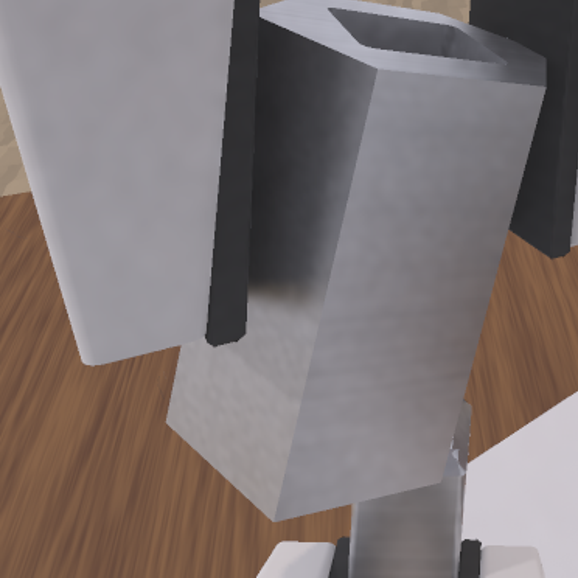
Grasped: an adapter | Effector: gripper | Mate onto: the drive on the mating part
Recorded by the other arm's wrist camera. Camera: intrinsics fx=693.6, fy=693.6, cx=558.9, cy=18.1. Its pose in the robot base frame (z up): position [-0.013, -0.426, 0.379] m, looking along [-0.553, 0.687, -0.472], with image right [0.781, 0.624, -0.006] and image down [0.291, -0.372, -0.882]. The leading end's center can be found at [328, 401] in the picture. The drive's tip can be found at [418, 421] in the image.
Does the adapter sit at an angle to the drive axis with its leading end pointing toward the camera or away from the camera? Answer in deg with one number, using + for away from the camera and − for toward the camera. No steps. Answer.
4

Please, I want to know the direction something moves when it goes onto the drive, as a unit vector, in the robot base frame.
[0.16, -0.35, -0.92]

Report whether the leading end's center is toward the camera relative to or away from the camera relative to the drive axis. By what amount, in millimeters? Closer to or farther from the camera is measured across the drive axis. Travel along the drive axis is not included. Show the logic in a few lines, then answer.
Leading end at [328, 401], drive at [418, 421]
Gap along the axis ≈ 10.0 mm
Pushed straight on, it lands at [321, 526]
Its miss has a component of 97.7 px toward the camera
Scale that way ≈ 9.11 px/mm
Offset = 97.7 / 9.11 = 10.7 mm
Final answer: Toward, 10.7 mm

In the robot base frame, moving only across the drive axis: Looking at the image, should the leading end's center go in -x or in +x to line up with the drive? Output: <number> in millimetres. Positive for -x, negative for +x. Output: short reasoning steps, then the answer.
Move right ≈ 7.1 mm, along [0.66, 0.74, -0.16]
Move away from the camera ≈ 10.7 mm, along [-0.74, 0.58, -0.35]
x: 7.1 × 0.66 + 10.7 × -0.74 = -3.2 mm
Final answer: 3.2

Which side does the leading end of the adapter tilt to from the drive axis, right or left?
Left

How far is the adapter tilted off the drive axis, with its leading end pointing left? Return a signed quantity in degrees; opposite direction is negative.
9

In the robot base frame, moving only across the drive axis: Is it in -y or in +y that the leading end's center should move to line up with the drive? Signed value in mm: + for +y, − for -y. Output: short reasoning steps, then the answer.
Move right ≈ 7.1 mm, along [0.66, 0.74, -0.16]
Move away from the camera ≈ 10.7 mm, along [-0.74, 0.58, -0.35]
y: 7.1 × 0.74 + 10.7 × 0.58 = 11.5 mm
Final answer: 11.5

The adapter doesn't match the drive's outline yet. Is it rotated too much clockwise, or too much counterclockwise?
It's rotated too much counterclockwise.

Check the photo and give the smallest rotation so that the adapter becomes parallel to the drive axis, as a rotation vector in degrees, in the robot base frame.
[4, -8, 4]

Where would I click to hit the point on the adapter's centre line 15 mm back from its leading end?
[373, 210]

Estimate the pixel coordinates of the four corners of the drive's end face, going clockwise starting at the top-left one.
[382, 392], [464, 394], [458, 454], [365, 451]

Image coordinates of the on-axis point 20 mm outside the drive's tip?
[433, 210]

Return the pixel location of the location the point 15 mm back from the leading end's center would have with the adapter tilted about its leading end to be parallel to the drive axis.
[340, 202]

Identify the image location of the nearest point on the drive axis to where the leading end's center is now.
[425, 318]
